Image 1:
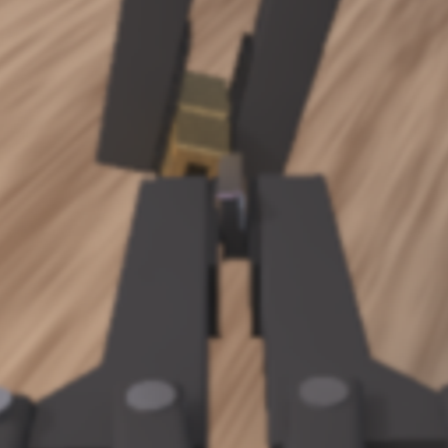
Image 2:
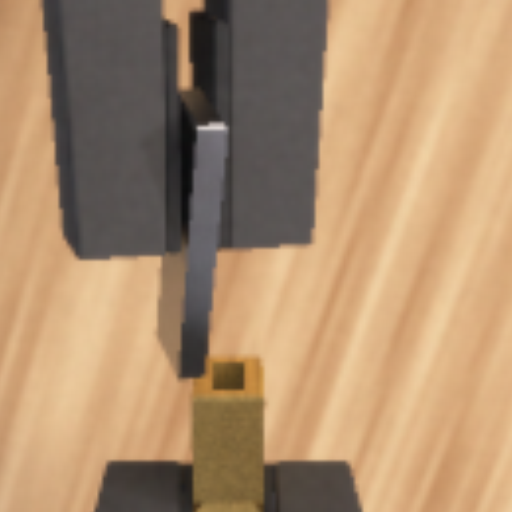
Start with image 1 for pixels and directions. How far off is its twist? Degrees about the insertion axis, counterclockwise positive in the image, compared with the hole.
+18
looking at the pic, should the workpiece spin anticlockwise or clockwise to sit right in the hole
clockwise
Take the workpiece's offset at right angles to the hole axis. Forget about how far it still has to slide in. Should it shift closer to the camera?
No
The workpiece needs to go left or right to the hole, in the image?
Left
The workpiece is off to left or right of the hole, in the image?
Right
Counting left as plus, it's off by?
-5.7 mm
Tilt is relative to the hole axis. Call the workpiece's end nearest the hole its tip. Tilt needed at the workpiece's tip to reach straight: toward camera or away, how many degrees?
Toward, 16°
